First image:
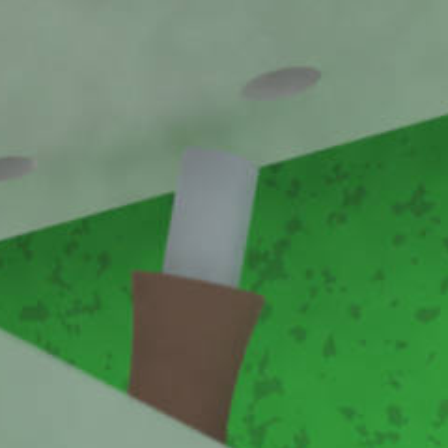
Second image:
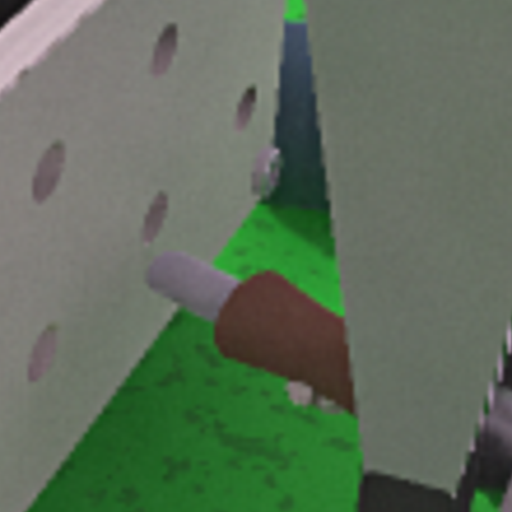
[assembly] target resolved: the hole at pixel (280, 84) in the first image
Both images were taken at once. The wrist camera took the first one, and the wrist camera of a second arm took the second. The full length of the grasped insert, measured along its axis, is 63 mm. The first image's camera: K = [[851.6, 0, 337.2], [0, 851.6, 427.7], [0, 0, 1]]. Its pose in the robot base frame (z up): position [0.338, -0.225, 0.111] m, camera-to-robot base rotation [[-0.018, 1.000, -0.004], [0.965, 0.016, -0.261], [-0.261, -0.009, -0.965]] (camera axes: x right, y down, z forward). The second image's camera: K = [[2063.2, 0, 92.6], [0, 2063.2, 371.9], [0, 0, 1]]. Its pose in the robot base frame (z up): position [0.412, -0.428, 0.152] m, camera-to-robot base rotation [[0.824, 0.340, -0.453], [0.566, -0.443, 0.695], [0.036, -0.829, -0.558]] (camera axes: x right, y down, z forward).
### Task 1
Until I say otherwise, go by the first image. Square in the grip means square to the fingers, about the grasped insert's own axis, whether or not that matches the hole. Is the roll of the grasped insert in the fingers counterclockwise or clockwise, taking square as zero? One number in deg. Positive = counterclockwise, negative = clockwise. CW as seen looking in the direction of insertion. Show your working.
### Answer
Across its tip, its midline runs from (183, 149) to (259, 166)
Square in the fingers, that would run from (188, 154) to (255, 161)
So it's rolled about 26° clockwise
Answer: -26

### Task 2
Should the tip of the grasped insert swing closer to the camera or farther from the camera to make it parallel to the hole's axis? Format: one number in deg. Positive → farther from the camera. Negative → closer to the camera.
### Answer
6

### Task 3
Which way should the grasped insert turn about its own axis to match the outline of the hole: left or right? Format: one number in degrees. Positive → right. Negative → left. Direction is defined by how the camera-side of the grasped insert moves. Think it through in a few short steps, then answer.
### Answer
Across its tip, its midline runs from (183, 149) to (259, 166)
Matched to the hole, that would run from (187, 154) to (256, 161)
So it's rolled about 24° right
Answer: -24

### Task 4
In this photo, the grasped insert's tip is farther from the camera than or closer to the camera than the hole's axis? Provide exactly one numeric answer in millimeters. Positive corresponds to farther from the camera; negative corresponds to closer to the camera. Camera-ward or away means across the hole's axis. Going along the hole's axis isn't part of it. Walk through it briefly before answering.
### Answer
The first image: tip at (221, 157), hole at (280, 84)
The second image: tip at (166, 271), hole at (154, 218)
Let g be the gap along the axis, d the offset away from the first image's camera, and s the offset to the right in the first image
s ≈ -6.8 mm
In the first image it looks 5.6 mm out along the axis: 0.9 g + 0.43 d + 0.02 s = 5.6
In the second image it looks 5.4 mm across the axis (down is positive): 0.97 d - 0.24 s = 5.4
Solving: g = 4.5 mm, d = 3.9 mm
Answer: 3.9
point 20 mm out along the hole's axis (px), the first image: (317, 290)
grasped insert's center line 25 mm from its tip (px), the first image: (178, 408)
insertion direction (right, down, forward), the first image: [-0.17, -0.98, 0.06]
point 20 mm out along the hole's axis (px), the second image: (321, 258)
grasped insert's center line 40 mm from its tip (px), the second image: (460, 423)
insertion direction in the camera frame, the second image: [-0.92, -0.25, 0.31]
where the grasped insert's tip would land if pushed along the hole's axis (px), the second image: (128, 261)
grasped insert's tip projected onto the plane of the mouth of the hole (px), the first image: (213, 113)

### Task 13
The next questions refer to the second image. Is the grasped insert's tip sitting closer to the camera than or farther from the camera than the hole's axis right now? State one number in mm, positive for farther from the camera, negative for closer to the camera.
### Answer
-5.6

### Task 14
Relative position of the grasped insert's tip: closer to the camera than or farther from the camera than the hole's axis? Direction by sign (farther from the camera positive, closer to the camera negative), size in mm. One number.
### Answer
-5.6
